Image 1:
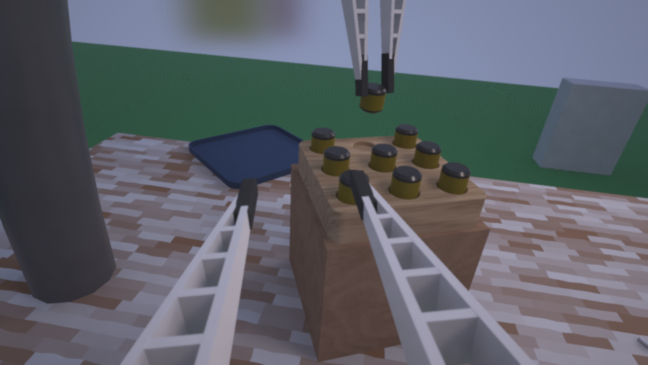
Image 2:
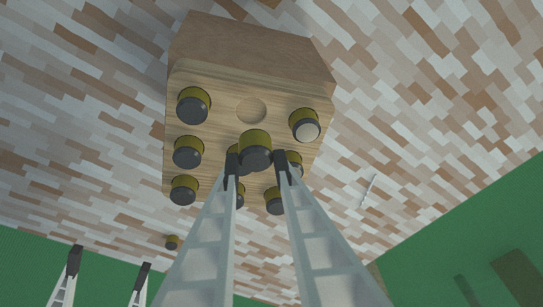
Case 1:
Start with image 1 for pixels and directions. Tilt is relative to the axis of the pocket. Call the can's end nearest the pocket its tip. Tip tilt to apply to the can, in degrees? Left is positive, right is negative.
-3.3°
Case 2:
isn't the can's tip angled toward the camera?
no
